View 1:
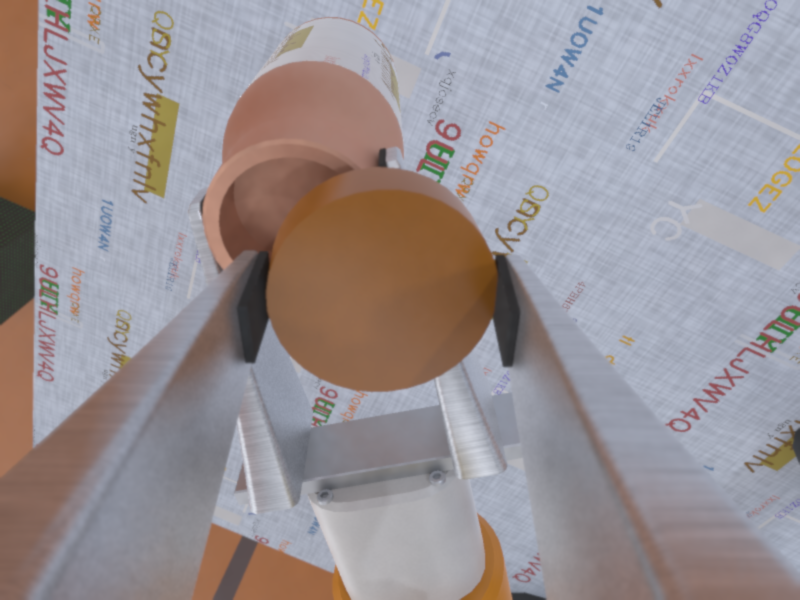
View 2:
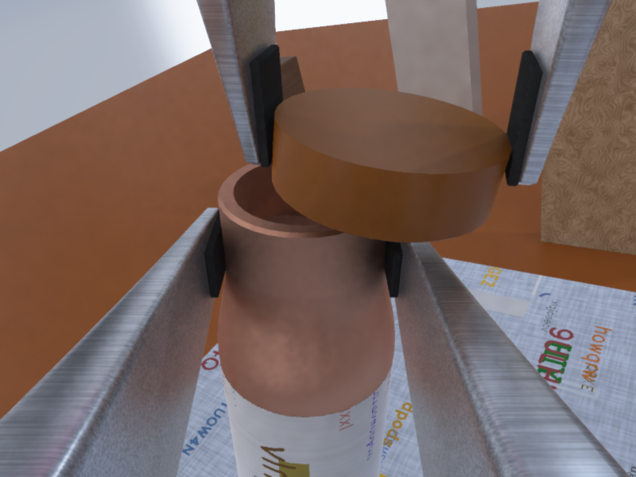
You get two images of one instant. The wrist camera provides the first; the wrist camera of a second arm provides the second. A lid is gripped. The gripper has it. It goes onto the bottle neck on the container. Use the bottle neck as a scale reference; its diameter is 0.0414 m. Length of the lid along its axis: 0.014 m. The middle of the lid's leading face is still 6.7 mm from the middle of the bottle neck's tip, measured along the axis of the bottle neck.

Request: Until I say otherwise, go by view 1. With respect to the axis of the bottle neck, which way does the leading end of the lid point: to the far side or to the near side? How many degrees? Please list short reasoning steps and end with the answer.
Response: Leading end at x=379, y=269
10 mm back along its center line: x=382, y=291
If it were straight, that would be at x=378, y=293
The difference has a component of 2.3 px to the near side
At about 4.11 px/mm, that's 2.3 / 4.11 = 0.6 mm
Its rear end leans asin(0.6 / 10) = 3° that way, so its leading end points to the far side
Answer: Far side, 3 degrees
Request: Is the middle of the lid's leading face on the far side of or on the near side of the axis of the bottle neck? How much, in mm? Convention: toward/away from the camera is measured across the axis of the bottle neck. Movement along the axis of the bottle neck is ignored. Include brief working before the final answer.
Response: View 1: leading end at x=379, y=269, bottle neck at x=295, y=230
View 2: leading end at x=380, y=183, bottle neck at x=304, y=187
Let g be the gap along the axis, d the offset away from view 1's camera, and s the offset to the right in view 1
s ≈ 19.6 mm
In view 1 it looks 3.4 mm out along the axis: 0.45 g + 0.88 d - 0.14 s = 3.4
In view 2 it looks 0.7 mm out along the axis: 0.88 g - 0.43 d - 0.19 s = 0.7
Solving: g = 6.8 mm, d = 3.5 mm
Answer: Far side, 3.5 mm
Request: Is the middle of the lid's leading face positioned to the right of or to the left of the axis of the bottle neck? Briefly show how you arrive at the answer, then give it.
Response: Leading end at x=379, y=269, bottle neck at x=295, y=230
Gap along the axis ≈ 6.7 mm
Pushed straight on, it lands at x=379, y=255
Its miss has a component of 86.4 px right
Scale that way ≈ 4.41 px/mm
Offset = 86.4 / 4.41 = 19.6 mm
Answer: Right
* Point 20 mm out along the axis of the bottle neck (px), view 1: x=283, y=274
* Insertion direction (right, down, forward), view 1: [-0.02, -0.53, 0.85]
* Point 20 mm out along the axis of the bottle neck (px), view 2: x=302, y=106
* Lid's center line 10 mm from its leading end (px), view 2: x=388, y=139
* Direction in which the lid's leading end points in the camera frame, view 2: [-0.09, 0.84, 0.54]
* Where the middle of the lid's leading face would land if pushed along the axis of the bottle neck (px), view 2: x=378, y=209
